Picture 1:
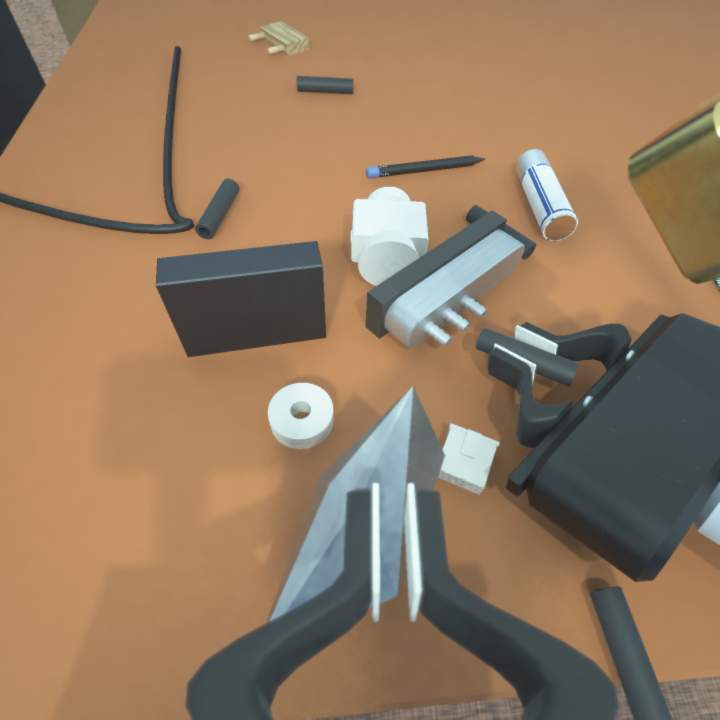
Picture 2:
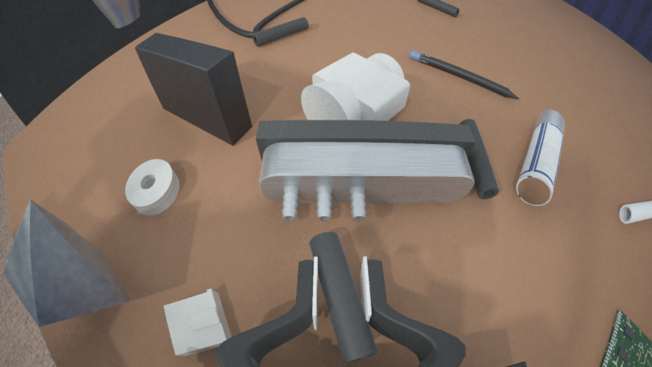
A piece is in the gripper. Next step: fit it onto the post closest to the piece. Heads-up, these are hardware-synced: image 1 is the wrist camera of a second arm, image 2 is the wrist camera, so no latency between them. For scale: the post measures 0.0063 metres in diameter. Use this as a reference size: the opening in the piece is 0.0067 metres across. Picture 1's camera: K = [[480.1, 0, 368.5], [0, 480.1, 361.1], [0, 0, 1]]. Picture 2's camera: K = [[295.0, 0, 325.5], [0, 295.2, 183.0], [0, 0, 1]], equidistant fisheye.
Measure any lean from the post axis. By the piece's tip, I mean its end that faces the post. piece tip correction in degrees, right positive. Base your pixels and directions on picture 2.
15
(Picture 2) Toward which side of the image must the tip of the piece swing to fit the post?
Right
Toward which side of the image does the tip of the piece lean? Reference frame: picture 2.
Left
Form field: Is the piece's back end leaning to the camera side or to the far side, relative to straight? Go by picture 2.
The back end leans 6° to the camera side.
